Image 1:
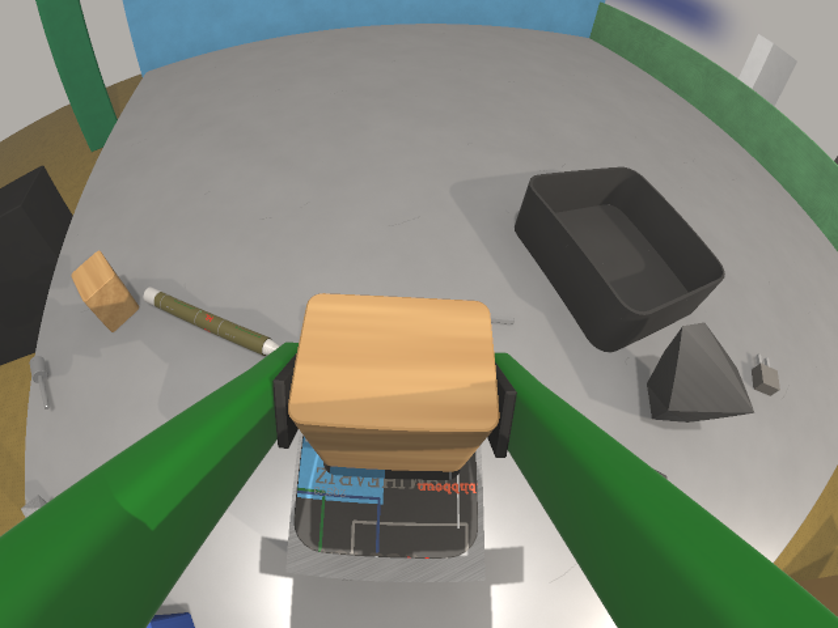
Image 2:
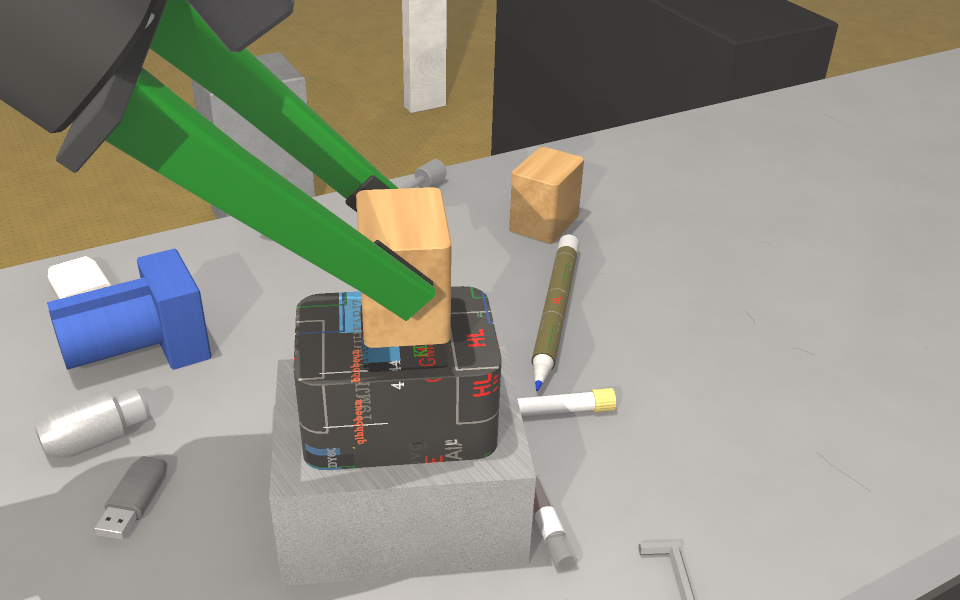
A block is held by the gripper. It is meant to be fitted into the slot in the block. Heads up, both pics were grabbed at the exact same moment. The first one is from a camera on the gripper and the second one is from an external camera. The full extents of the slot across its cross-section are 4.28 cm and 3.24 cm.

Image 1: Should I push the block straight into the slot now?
Yes. It's lined up and straight, so slide it straight in.
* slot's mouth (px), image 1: (393, 429)
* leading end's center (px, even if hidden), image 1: (394, 419)
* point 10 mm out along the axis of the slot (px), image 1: (393, 419)
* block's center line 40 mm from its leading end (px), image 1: (395, 358)
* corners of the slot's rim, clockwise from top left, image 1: (332, 379), (458, 385), (460, 480), (322, 474)
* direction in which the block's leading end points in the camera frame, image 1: [-0.07, 0.56, 0.83]
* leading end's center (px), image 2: (404, 312)
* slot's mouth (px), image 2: (404, 333)
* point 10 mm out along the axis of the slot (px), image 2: (404, 311)
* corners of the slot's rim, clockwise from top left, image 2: (359, 302), (442, 297), (453, 367), (363, 372)
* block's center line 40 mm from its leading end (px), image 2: (402, 219)
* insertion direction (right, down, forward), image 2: [-0.03, 0.81, 0.59]
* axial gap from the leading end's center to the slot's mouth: 9.9 mm
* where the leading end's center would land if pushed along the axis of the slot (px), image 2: (404, 333)
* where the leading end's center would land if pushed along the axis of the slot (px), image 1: (393, 429)
